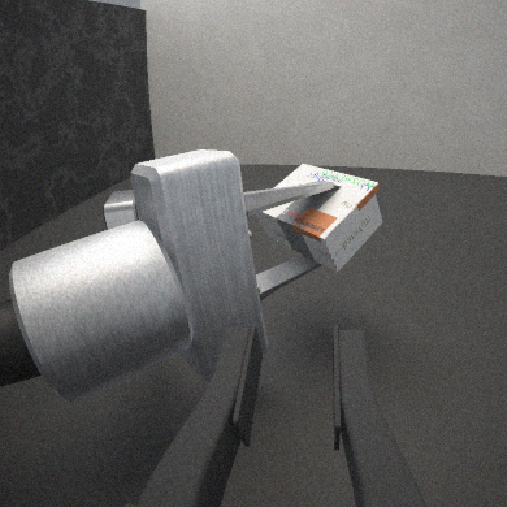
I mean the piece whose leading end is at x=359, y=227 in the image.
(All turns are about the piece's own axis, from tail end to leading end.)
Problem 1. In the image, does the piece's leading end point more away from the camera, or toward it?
Toward
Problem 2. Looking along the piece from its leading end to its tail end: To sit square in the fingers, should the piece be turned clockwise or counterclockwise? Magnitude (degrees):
Clockwise, 24°
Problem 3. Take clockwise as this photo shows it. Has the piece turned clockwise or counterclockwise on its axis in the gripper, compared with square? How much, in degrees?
Counterclockwise, 24°
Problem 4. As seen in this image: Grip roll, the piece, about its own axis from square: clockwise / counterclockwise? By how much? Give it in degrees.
Counterclockwise, 24°
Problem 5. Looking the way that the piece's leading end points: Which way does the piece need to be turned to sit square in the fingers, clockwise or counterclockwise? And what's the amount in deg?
Counterclockwise, 24°
